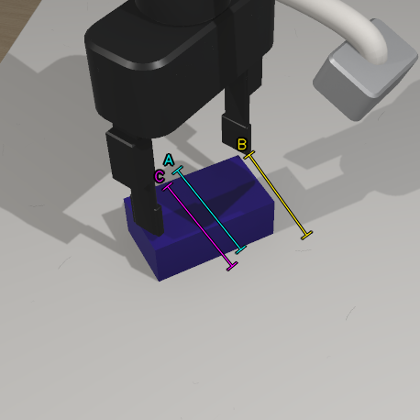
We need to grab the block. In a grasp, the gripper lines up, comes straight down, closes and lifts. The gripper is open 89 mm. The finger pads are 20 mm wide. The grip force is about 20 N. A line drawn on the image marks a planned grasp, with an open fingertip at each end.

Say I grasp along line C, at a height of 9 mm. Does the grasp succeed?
Yes
